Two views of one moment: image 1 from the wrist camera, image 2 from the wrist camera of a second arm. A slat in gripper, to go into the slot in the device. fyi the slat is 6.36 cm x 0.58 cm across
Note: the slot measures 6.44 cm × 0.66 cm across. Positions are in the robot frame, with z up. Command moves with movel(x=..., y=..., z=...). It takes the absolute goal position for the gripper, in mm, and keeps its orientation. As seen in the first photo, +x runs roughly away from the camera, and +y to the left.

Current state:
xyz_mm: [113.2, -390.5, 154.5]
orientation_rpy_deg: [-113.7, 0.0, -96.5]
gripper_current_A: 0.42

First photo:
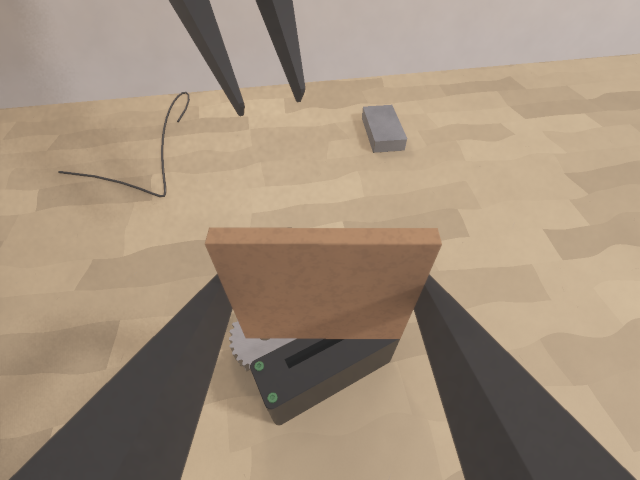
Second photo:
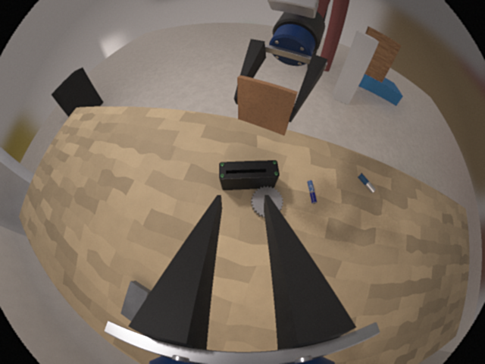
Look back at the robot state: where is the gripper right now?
[113.2, -390.5, 154.5]
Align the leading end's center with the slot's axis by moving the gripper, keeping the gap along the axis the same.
movel(x=141.1, y=-399.6, z=154.5)
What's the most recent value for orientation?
[-113.7, 0.0, -96.5]
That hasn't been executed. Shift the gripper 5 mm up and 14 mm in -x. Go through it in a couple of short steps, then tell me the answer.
Now at [113.2, -390.5, 154.5]
Move by [-14.0, 0.0, 5.0]
x: 113.2 - 14.0 = 99.2
y: -390.5 + 0.0 = -390.5
z: 154.5 + 5.0 = 159.5
Final answer: movel(x=99.2, y=-390.5, z=159.5)
